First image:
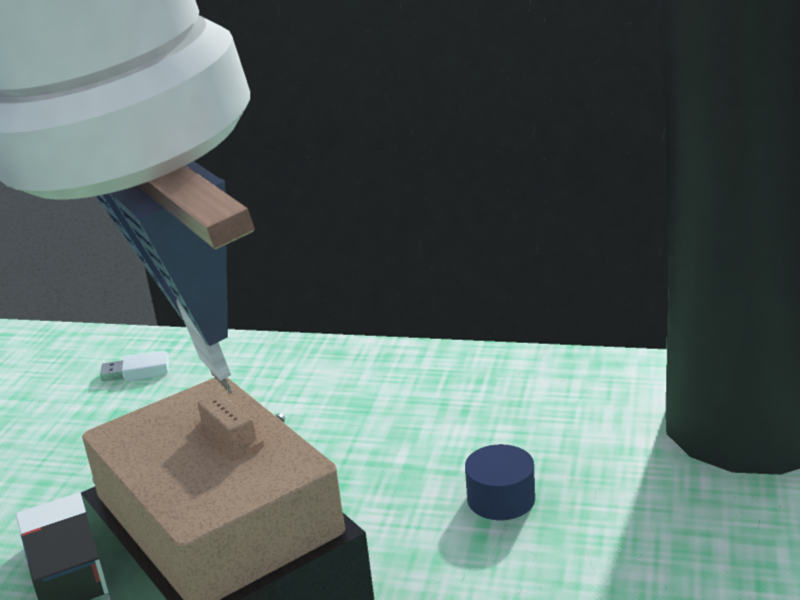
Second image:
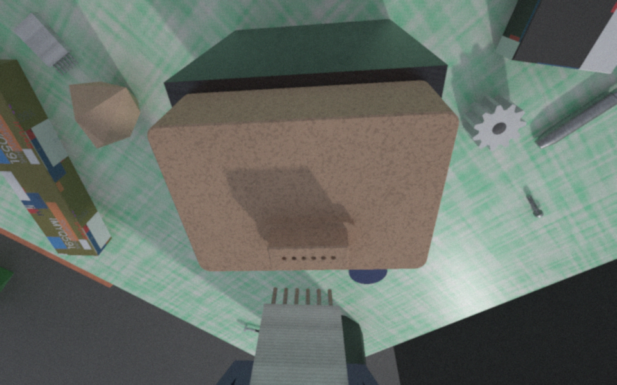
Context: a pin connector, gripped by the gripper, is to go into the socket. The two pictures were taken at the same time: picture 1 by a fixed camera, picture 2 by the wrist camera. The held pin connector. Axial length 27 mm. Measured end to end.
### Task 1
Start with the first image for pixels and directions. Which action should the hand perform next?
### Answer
Swing the pin connector's rear end 9° to the right, pivoting on its tip. Turn it 6° anticlockwise, as seen from its rear end. Shift the pin connector 0.7 mm to the left and 0.9 mm away from the viewer. Then guide it straight in.
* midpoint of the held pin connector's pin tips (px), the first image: [221, 383]
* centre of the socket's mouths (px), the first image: [224, 410]
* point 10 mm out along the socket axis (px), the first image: [218, 381]
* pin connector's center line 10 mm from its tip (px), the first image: [210, 355]
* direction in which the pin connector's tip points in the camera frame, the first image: [0.23, 0.83, 0.51]
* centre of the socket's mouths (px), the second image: [308, 258]
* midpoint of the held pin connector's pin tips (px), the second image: [302, 289]
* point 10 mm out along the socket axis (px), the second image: [306, 290]
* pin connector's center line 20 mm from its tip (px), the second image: [299, 371]
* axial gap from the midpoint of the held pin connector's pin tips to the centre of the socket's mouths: 9.4 mm
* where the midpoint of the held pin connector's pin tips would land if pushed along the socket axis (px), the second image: [304, 259]
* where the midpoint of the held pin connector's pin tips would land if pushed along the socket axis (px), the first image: [227, 411]
